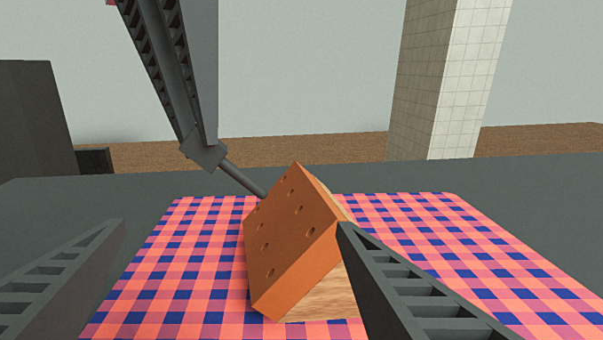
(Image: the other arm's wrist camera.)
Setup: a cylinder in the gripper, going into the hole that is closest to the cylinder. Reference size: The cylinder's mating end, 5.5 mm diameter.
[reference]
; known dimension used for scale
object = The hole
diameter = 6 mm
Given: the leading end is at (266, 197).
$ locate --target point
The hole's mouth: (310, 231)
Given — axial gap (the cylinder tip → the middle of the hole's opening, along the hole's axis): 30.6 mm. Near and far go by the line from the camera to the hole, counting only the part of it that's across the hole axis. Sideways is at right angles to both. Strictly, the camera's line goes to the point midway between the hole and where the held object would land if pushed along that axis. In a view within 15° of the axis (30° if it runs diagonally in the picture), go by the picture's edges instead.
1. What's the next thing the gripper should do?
It's lined up and straight, so guide it straight in.
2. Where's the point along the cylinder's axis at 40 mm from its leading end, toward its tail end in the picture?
(200, 144)
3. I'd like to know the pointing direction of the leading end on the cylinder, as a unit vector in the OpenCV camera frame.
[0.77, 0.54, 0.34]
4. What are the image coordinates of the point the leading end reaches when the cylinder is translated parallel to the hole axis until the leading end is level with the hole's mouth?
(310, 231)
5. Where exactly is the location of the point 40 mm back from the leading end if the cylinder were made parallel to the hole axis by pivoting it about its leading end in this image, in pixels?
(200, 144)
